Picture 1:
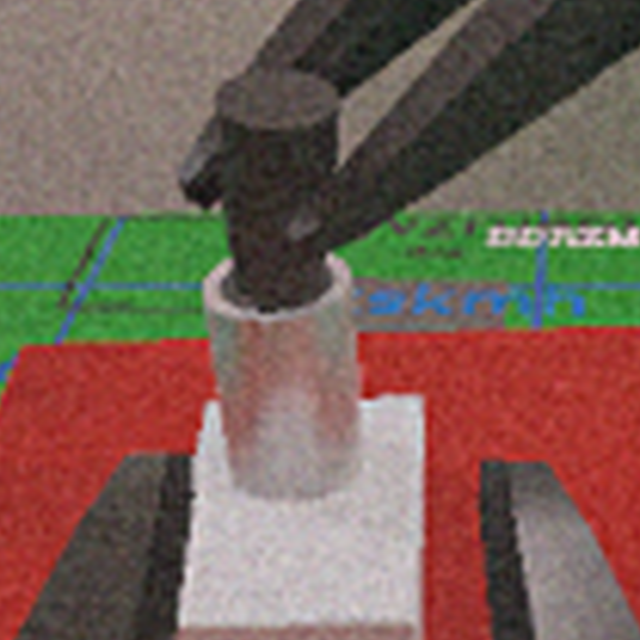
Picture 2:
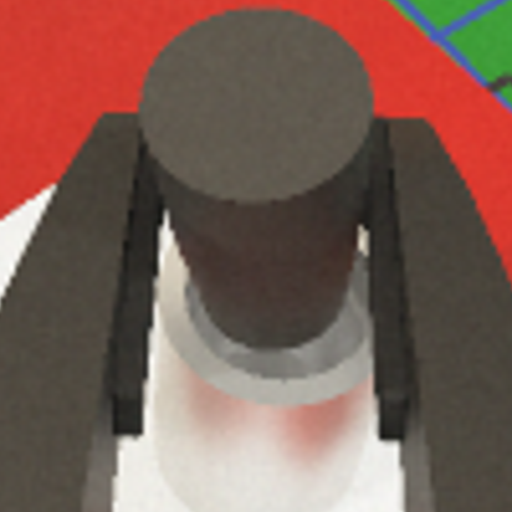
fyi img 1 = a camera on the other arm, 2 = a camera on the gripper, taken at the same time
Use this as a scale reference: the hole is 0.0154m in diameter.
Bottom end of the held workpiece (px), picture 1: (278,279)
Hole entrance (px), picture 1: (276,282)
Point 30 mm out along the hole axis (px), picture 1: (252,65)
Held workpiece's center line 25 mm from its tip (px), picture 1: (277,105)
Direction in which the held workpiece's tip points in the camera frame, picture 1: [-0.04, 0.76, 0.65]
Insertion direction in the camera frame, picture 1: [0.06, 0.80, 0.60]
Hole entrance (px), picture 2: (281,291)
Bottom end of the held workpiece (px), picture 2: (273,283)
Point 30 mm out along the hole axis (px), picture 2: (316,69)
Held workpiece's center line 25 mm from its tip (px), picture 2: (256,109)
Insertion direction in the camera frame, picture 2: [-0.09, 0.55, 0.83]
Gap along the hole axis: 1 mm
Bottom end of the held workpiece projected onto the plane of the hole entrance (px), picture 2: (273,288)
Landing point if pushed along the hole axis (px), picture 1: (278,285)
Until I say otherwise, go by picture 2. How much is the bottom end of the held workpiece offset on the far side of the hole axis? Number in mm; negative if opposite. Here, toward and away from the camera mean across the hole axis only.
0
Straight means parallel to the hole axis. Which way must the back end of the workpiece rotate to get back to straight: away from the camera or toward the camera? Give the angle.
Away from the camera, 2°
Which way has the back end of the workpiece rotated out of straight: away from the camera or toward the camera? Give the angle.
Toward the camera, 2°
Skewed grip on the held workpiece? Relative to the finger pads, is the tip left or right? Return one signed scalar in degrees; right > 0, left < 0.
3
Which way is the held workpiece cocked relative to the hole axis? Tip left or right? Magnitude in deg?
Right, 6°
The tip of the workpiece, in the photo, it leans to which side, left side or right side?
right
